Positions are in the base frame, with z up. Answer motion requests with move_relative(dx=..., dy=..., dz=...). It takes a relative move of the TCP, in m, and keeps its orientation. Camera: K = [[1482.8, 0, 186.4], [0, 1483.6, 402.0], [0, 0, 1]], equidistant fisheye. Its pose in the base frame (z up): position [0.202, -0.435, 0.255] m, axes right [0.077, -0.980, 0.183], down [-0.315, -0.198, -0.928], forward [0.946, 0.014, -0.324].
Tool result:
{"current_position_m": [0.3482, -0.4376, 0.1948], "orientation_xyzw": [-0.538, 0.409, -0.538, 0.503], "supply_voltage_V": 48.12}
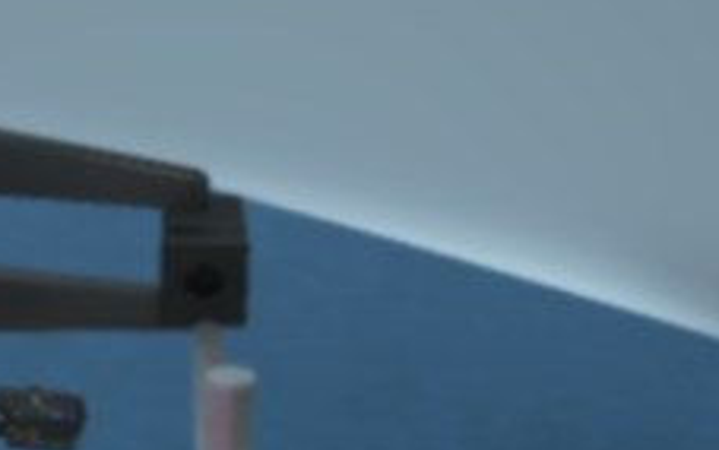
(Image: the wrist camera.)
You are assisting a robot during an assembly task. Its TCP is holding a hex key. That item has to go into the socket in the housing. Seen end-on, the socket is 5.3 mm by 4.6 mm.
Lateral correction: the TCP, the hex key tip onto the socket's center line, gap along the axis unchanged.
move_relative(dx=-0.0006, dy=0.0012, dz=0.0051)
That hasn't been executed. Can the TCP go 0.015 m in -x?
move_relative(dx=-0.0150, dy=0.0000, dz=0.0000)
